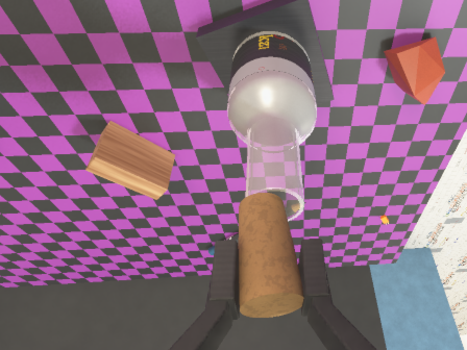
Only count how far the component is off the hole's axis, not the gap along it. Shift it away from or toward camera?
Away
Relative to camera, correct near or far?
Far
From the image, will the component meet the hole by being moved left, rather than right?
No
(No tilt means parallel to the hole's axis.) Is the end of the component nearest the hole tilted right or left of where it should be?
left
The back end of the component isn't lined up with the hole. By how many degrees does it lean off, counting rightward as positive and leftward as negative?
+5.6°
